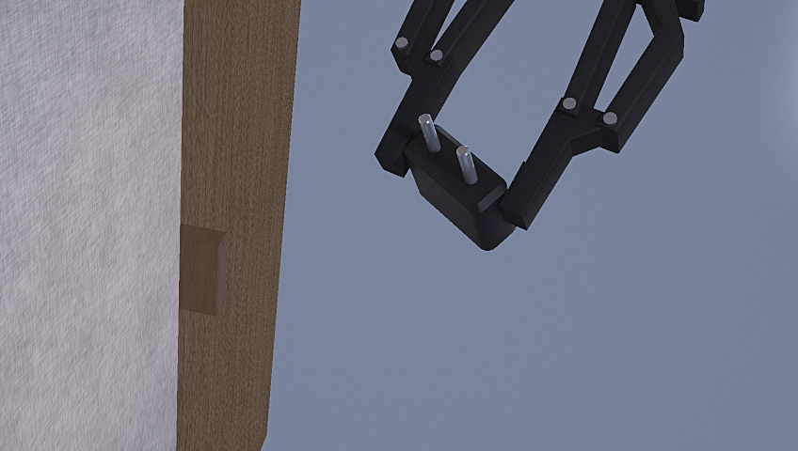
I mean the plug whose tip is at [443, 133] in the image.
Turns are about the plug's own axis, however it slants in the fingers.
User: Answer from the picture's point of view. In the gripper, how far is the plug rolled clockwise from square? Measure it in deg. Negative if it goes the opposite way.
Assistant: 18
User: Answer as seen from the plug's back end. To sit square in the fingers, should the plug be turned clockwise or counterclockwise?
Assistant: clockwise
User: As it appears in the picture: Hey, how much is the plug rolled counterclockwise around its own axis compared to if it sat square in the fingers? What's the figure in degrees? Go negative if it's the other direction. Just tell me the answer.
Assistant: -18
